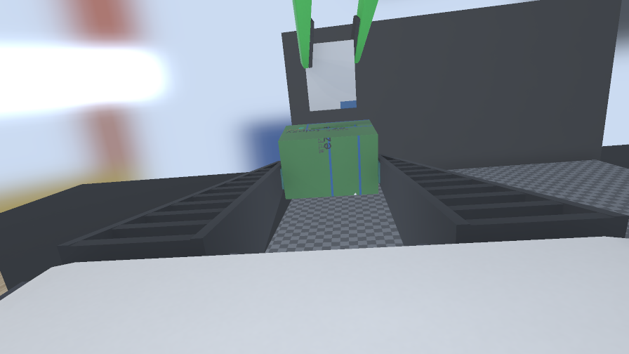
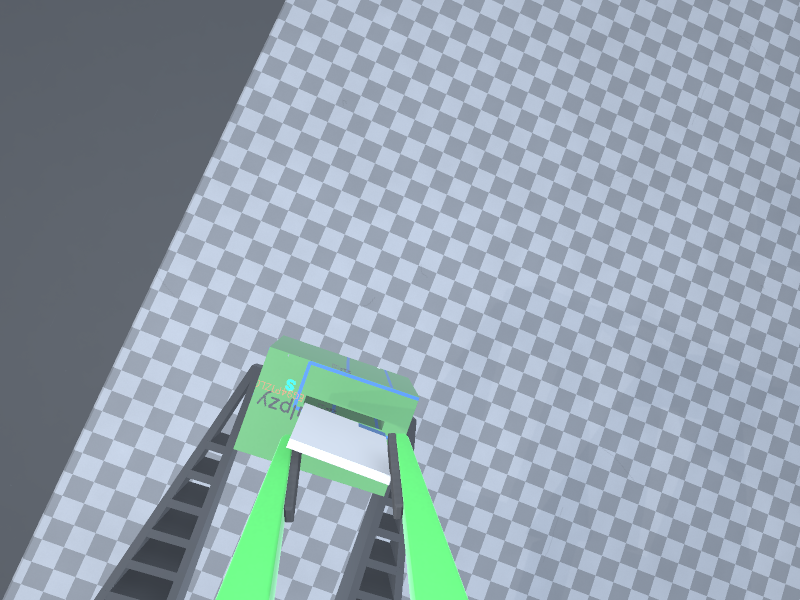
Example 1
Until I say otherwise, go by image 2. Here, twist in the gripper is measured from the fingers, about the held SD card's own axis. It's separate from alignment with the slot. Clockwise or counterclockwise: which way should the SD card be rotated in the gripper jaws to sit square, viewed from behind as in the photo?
Counterclockwise

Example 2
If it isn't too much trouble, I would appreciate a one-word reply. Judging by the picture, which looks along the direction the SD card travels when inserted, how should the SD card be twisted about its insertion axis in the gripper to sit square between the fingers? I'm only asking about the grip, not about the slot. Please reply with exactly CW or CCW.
CCW

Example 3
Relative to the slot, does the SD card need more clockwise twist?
No.

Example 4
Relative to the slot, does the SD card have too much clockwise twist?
Yes.
